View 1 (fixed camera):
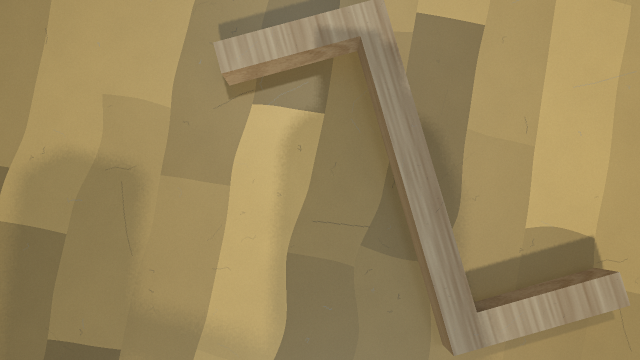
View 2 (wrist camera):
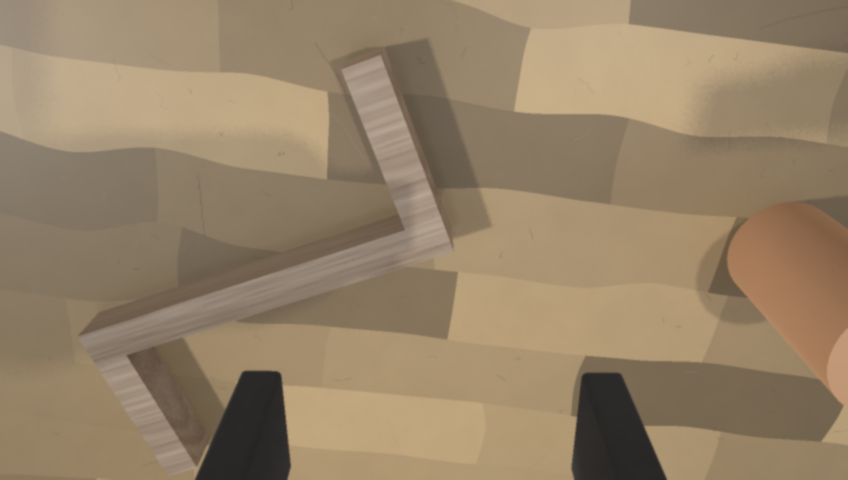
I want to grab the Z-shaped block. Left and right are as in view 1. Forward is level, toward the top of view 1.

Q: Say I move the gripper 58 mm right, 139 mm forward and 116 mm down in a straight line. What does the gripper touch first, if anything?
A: The cylinder
